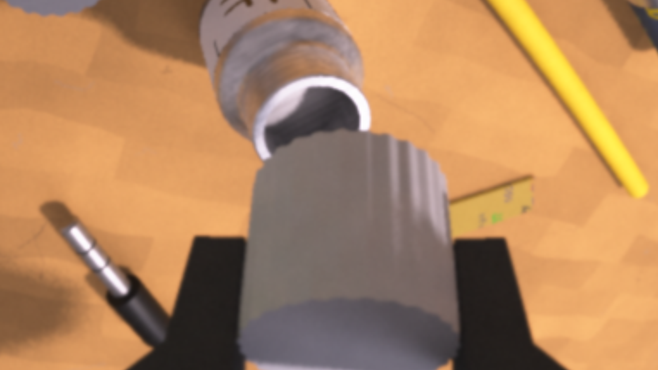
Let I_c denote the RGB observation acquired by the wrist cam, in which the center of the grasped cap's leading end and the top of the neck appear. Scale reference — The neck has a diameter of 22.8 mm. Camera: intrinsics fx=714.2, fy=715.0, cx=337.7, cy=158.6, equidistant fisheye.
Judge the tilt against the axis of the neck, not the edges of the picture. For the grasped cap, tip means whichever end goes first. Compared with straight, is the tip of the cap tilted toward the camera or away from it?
The tip is tilted 7.6° toward the camera.
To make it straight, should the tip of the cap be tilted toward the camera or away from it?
The tip should be tilted 7.6° away from the camera.
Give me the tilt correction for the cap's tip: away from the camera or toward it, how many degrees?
Away from the camera, 7.6°
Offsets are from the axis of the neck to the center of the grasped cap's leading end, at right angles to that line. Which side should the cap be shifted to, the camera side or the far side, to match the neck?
The far side, 4.4 mm.
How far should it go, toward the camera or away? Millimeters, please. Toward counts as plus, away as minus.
-4.4 mm
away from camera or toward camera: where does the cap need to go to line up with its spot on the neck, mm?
away from camera, 4.4 mm
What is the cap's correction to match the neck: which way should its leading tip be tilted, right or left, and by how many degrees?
Left, 20.6 degrees
